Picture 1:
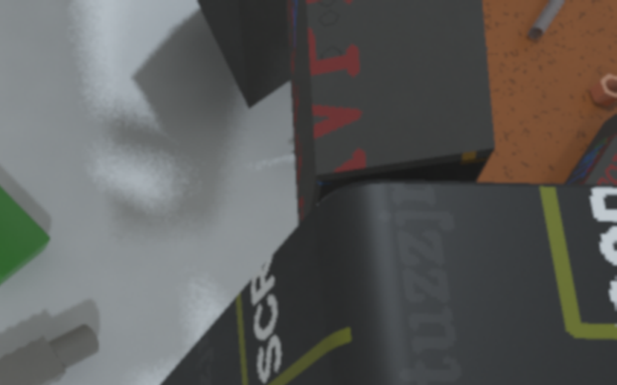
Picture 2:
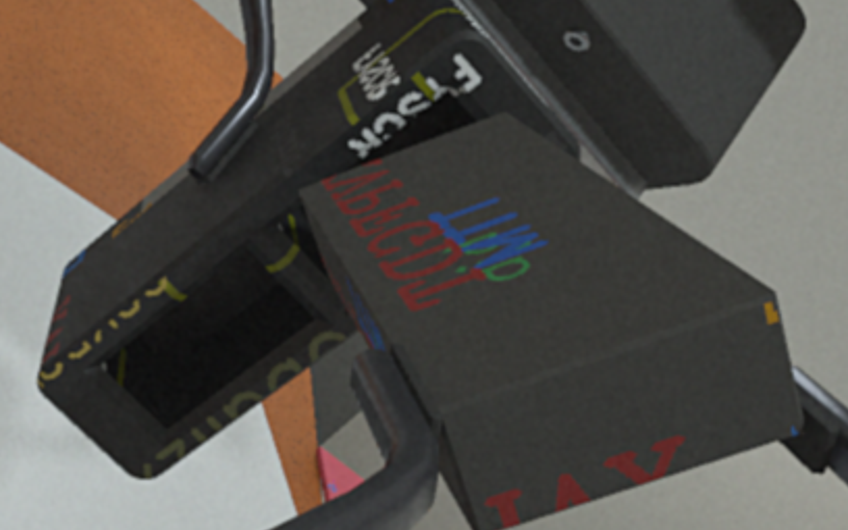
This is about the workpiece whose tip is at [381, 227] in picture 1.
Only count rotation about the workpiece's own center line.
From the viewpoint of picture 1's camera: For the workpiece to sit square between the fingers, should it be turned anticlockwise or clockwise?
Anticlockwise
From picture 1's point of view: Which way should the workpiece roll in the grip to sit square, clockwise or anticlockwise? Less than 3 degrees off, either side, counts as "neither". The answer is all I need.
Anticlockwise
